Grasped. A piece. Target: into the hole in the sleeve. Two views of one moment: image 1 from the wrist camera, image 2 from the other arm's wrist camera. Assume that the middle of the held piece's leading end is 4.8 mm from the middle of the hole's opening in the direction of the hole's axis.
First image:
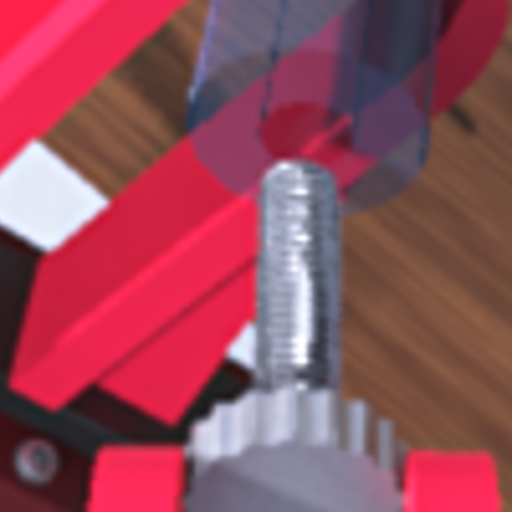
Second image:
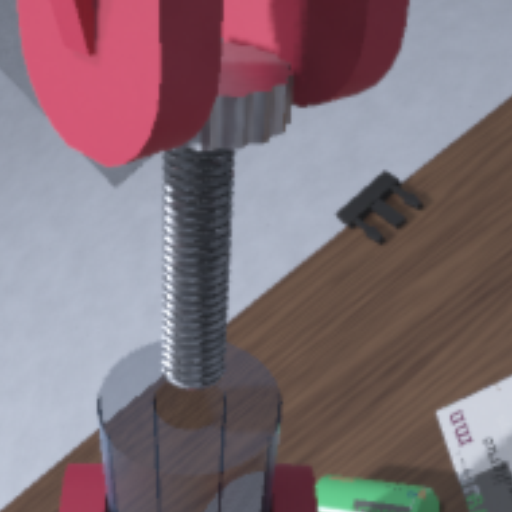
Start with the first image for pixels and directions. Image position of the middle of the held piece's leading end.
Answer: (299, 189)

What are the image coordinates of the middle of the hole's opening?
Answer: (307, 136)

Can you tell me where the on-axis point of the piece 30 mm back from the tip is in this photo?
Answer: (295, 510)

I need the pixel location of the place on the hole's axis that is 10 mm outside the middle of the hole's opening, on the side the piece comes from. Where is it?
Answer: (291, 235)

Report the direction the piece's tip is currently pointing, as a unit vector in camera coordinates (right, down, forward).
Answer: [0.01, -0.76, 0.65]

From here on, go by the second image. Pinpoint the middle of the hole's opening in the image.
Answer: (189, 401)

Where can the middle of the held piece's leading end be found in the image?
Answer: (194, 371)

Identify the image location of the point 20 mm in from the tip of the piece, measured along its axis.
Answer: (198, 181)

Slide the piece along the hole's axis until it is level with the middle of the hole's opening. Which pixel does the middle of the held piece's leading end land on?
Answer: (193, 405)

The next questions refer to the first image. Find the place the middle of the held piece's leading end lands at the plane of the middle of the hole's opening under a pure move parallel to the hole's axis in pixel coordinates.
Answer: (306, 142)

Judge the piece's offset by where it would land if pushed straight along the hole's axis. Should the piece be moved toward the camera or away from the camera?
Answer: toward the camera

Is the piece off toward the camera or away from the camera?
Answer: away from the camera

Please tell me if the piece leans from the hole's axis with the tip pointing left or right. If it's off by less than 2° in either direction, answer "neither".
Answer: Left

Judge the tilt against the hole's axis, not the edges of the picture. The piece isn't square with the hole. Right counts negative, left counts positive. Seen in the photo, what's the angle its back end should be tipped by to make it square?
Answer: 5.3°

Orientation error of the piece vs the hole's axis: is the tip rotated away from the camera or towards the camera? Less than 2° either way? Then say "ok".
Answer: Away
